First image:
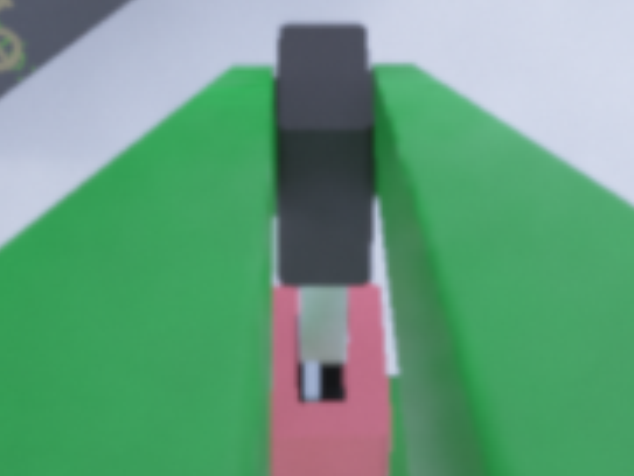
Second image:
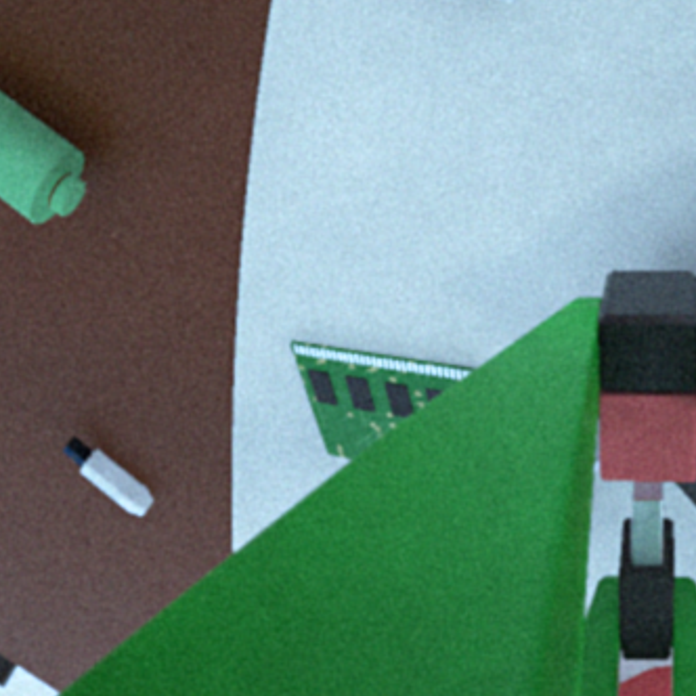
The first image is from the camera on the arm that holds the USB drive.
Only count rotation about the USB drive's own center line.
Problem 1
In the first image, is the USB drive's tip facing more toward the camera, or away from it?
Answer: Away
